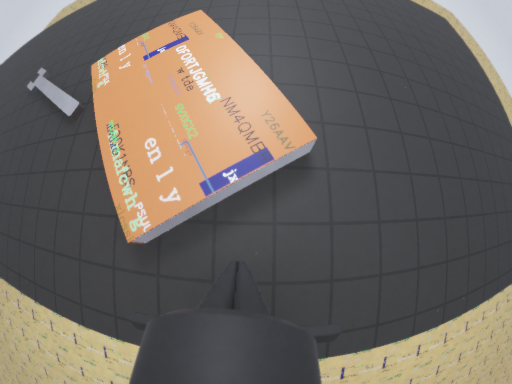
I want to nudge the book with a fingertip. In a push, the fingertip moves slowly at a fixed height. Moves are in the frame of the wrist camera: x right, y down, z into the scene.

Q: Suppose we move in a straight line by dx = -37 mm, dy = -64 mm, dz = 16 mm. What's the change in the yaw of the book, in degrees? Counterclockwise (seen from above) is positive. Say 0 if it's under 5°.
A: 0

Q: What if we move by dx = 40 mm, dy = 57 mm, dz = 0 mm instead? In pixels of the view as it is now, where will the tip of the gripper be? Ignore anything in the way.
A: (298, 337)

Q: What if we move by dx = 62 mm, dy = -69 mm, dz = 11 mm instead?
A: (334, 152)

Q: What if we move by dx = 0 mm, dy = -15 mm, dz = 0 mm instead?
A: (237, 240)
